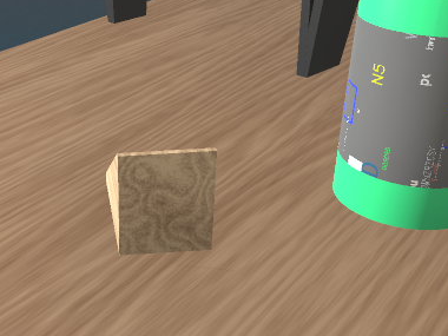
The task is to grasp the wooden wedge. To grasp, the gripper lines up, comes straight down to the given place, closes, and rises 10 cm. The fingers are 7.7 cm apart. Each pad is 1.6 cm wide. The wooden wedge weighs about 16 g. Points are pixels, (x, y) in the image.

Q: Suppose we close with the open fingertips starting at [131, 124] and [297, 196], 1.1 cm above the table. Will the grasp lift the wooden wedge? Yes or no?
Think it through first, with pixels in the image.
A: Way in: clear.
Between the pads: nothing. They close 0.1 cm to the side of it.
Answer: No
